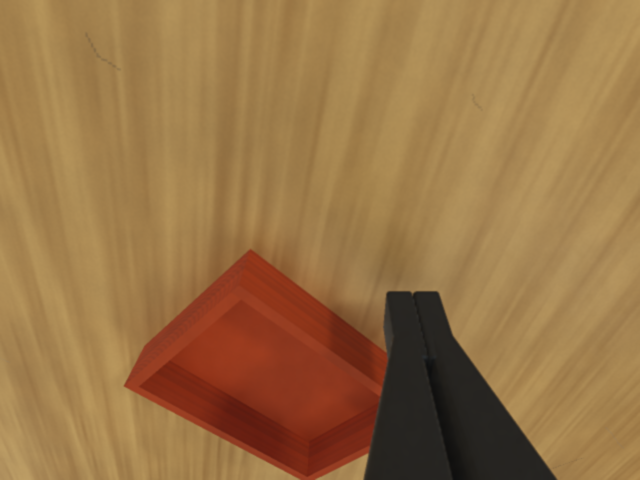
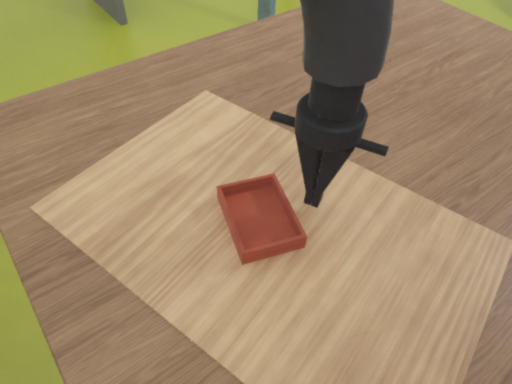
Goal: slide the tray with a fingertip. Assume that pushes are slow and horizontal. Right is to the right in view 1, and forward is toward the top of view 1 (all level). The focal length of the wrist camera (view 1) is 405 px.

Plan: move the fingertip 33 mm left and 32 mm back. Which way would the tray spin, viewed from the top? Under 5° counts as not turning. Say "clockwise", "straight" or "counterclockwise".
straight
